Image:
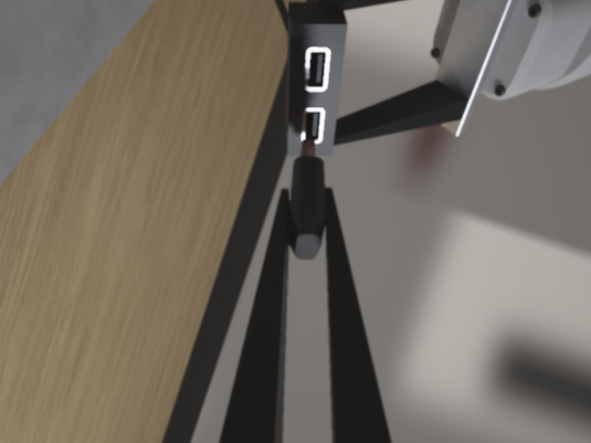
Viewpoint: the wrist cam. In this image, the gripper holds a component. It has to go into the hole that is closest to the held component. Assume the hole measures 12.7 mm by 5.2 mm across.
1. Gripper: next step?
Tilt the component's tail end 4.0° right, pivoting on its leading end. Twist it 2.7° counterclockwise, as seen from its tail end. Shift the component 3.1 mm right and 3.2 mm to the near side. Then push it straight in.
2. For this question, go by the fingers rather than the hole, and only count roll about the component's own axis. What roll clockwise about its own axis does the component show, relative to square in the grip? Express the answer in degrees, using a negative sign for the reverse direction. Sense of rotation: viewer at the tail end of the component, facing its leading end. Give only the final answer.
+7.2
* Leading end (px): [307, 152]
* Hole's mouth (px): [312, 126]
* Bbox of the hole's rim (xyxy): [304, 110, 321, 140]
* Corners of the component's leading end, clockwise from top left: [302, 138], [315, 139], [311, 166], [299, 165]
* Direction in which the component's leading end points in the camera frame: [0.02, -0.76, 0.65]
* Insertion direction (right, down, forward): [-0.05, -0.75, 0.66]
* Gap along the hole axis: 10.6 mm
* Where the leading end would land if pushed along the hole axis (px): [305, 134]
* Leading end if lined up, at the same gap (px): [315, 144]
